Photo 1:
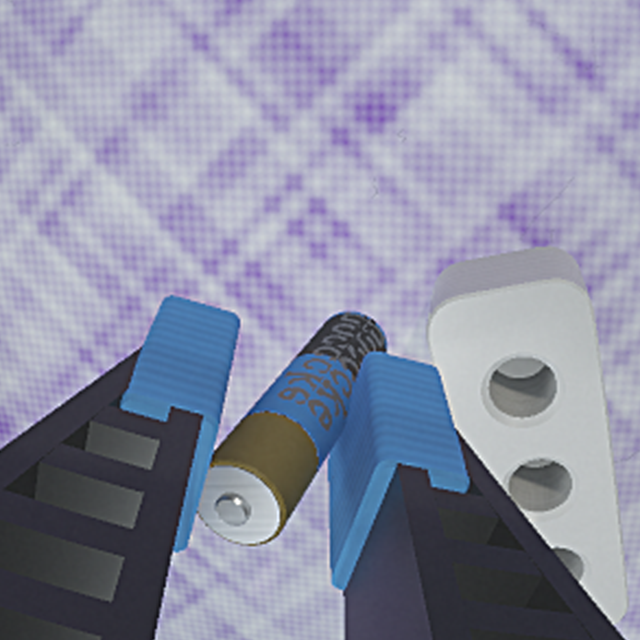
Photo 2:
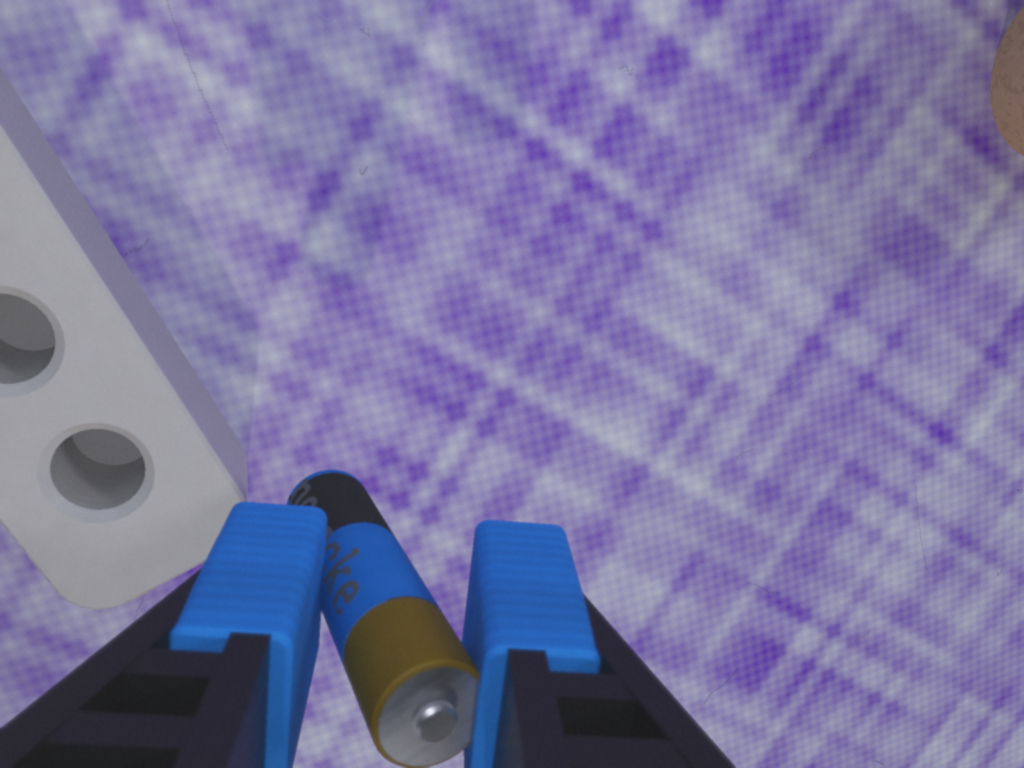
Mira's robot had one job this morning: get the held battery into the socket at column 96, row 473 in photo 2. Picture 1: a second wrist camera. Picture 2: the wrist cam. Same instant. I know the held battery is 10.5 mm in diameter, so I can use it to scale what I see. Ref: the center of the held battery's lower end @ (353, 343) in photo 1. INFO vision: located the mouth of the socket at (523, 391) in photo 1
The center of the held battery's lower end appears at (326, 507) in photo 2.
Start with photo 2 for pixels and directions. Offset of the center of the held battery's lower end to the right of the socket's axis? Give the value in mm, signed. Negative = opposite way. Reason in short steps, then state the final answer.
Leading end at (326, 507), socket at (96, 473)
Gap along the axis ≈ 6.9 mm
Pushed straight in, it lands at (322, 484)
Its miss has a component of 225.8 px to the right
Scale that way ≈ 8.15 px/mm
Offset = 225.8 / 8.15 = 27.7 mm
Answer: 27.7

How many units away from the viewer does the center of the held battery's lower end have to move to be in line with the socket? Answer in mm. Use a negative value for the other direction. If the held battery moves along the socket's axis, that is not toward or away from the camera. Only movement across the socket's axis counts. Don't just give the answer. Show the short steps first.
Photo 2: leading end at (326, 507), socket at (96, 473)
Photo 1: leading end at (353, 343), socket at (523, 391)
Let g be the gap along the axis, d the offset away from photo 2's camera, and s the offset to the right in photo 2
s ≈ 27.7 mm
In photo 2 it looks -3.7 mm out along the axis: 0.41 g + 0.88 d - 0.25 s = -3.7
In photo 1 it looks -9.1 mm out along the axis: 0.46 g - 0.78 d - 0.43 s = -9.1
Solving: g = 6.9 mm, d = 0.5 mm
Answer: -0.5

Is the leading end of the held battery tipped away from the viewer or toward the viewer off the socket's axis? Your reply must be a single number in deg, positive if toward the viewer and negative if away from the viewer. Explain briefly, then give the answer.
Leading end at (326, 507)
30 mm back along its center line: (389, 630)
If it were straight, that would be at (352, 640)
The difference has a component of 7.9 px toward the viewer
At about 9.09 px/mm, that's 7.9 / 9.09 = 0.9 mm
Its tail end leans asin(0.9 / 30) = 2° that way, so its leading end points away from the viewer
Answer: -2

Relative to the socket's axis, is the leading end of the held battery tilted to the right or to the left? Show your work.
Leading end at (326, 507)
30 mm back along its center line: (389, 630)
If it were straight, that would be at (352, 640)
The difference has a component of 35.9 px to the right
At about 10.27 px/mm, that's 35.9 / 10.27 = 3.5 mm
Its tail end leans asin(3.5 / 30) = 7° that way, so its leading end points to the left
Answer: Left
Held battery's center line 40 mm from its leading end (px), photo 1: (250, 485)
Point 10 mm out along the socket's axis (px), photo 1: (525, 422)
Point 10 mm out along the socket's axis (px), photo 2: (83, 508)
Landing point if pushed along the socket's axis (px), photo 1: (360, 325)

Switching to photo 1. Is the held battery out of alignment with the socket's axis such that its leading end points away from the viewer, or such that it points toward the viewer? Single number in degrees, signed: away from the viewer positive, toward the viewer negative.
0
